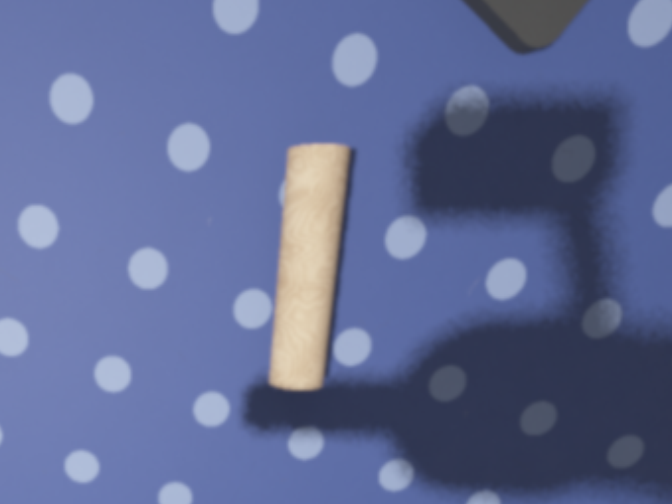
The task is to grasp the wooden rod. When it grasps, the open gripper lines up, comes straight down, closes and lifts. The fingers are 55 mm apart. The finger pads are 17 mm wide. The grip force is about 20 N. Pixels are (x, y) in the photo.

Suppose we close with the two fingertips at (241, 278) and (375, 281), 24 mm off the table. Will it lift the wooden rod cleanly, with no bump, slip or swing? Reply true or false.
false
